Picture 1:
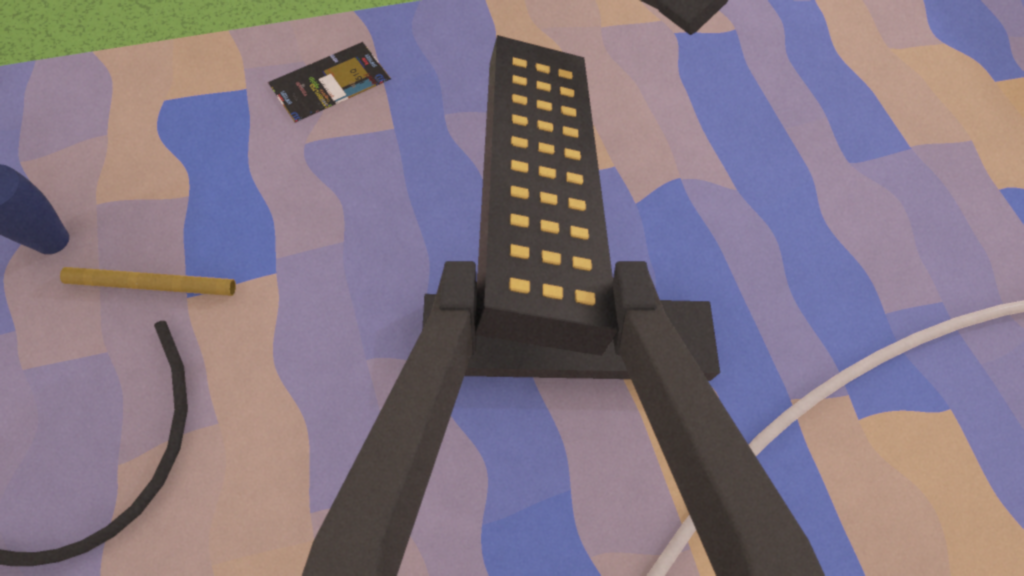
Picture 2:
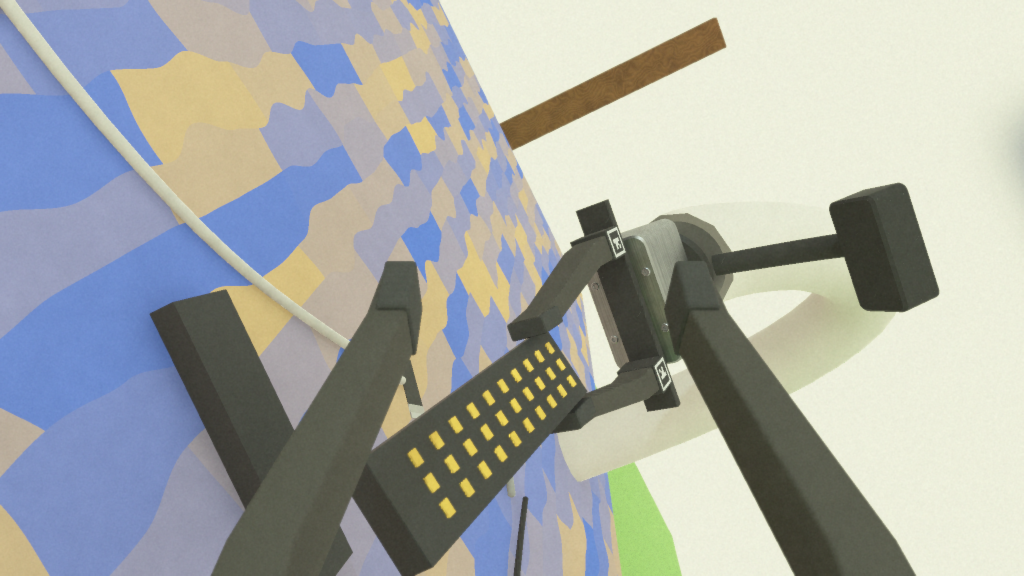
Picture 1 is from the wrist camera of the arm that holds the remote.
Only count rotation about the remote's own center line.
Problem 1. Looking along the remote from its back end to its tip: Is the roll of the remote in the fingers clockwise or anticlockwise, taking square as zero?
clockwise

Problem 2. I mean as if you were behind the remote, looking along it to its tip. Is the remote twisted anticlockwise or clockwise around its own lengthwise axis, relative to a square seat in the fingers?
clockwise
